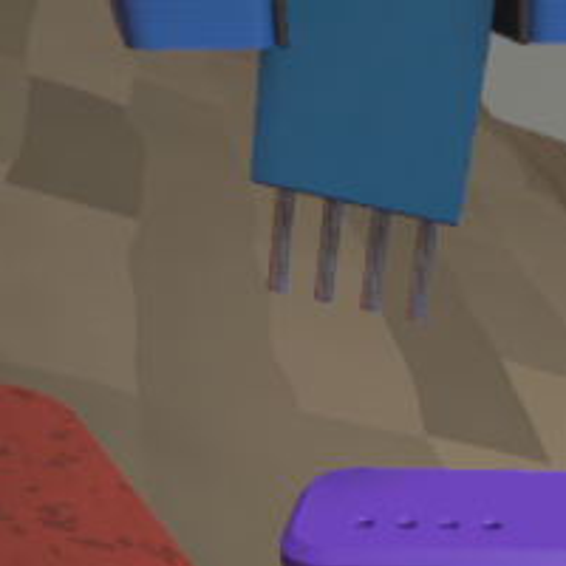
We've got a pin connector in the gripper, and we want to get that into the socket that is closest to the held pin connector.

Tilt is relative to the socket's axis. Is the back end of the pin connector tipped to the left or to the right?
right
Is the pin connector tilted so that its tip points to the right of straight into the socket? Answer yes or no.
no
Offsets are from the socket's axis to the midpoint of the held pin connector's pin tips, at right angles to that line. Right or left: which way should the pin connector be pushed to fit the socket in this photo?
It should be pushed to the right.
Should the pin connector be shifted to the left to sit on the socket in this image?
No
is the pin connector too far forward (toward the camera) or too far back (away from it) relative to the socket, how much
too far back, 1.1 mm
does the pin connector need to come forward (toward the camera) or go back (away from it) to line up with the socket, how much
forward, 1.1 mm
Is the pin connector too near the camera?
No
